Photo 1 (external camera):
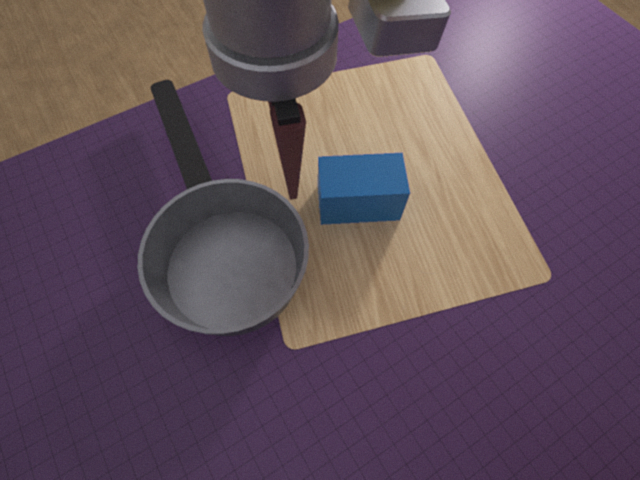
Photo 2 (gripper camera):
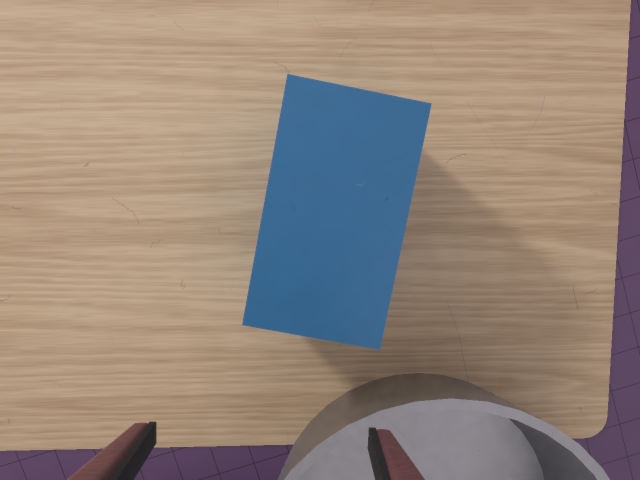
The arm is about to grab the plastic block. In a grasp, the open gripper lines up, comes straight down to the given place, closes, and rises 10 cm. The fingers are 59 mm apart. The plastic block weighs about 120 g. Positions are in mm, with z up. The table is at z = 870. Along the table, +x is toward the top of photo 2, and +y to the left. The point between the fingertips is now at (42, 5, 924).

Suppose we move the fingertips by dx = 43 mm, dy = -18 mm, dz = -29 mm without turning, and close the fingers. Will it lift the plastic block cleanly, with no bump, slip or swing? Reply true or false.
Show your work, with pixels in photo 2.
Open fingertips: (237, 264) and (412, 271)
Their height above the table: 25 mm
Way in: clear.
The fingers overlap it by 20 mm from their tips.
Width at the pads: 42 mm
Once gripped, the pads press on it about 5° from head-on.
Weight: about 120 g
Center of mass: (331, 213), 18 mm horizontally from the middle of where it's gripped
The pads can hold that.
Answer: true
